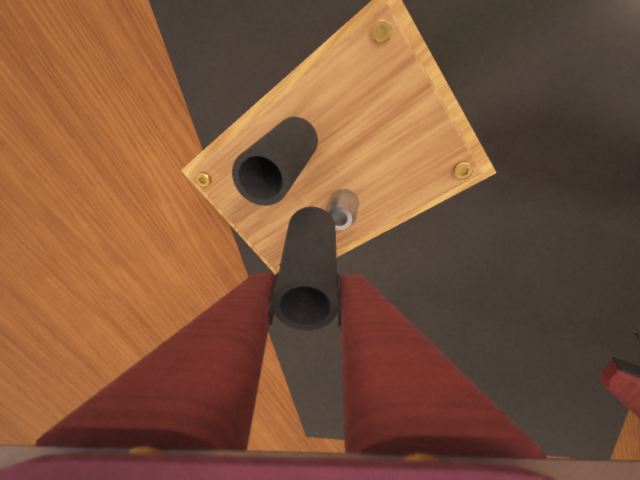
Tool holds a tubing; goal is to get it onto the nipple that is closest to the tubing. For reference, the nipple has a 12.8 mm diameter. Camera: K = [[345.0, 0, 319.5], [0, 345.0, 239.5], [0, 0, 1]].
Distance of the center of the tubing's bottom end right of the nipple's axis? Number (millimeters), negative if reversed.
-8.4

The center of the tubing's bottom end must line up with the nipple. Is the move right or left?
right

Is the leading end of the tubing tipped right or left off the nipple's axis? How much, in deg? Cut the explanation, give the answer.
left, 9°

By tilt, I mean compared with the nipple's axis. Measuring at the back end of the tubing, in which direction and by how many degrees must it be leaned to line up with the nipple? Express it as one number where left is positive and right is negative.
+9°

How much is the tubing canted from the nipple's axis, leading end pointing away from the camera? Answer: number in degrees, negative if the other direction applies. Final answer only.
3

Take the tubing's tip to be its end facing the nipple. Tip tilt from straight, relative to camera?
3° away from the camera.
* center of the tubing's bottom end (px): (312, 227)
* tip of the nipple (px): (339, 218)
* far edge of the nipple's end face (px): (335, 229)
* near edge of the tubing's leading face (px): (318, 207)
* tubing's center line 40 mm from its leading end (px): (305, 300)
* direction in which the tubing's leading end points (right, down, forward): [0.02, -0.51, 0.86]
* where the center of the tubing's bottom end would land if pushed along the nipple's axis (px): (317, 215)
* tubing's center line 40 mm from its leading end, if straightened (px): (281, 299)
